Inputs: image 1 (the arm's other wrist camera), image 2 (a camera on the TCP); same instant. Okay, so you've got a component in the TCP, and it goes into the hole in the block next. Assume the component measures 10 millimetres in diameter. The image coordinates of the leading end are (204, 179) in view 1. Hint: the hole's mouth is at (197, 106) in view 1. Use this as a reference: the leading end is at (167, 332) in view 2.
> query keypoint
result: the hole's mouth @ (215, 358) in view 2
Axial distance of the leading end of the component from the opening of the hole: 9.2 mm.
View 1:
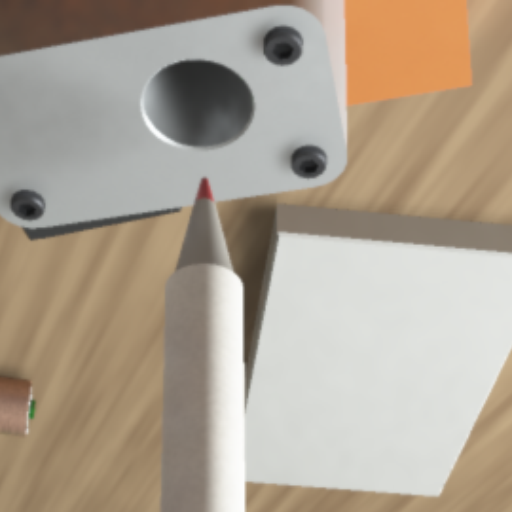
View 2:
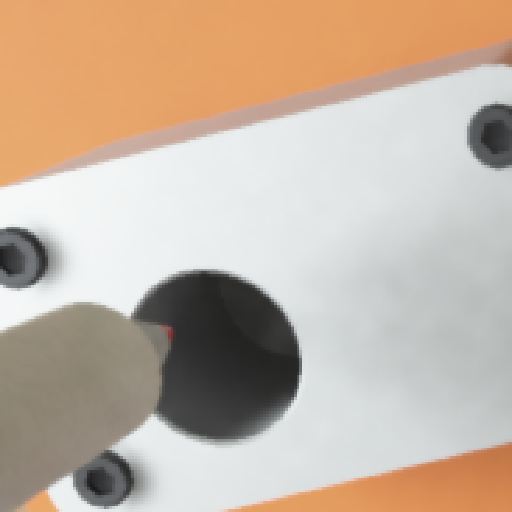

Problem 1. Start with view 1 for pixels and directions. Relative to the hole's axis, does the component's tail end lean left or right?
right

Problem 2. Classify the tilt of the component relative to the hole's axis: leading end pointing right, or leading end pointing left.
left

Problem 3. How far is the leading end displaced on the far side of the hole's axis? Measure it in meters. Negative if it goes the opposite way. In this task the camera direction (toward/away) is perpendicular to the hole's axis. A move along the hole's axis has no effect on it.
0.004

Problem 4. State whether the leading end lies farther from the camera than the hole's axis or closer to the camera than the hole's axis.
farther

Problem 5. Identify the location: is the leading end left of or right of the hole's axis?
right

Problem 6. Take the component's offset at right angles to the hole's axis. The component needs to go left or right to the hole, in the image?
Left

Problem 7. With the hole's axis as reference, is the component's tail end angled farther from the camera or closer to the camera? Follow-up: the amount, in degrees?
3.0° farther

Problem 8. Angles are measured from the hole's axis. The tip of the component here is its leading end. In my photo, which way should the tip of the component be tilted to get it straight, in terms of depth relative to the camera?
Away from the camera
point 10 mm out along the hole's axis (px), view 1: (194, 160)
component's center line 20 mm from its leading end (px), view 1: (203, 300)
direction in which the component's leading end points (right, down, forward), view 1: [0.00, -0.91, 0.41]
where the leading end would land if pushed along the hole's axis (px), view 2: (194, 310)
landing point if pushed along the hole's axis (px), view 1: (207, 131)
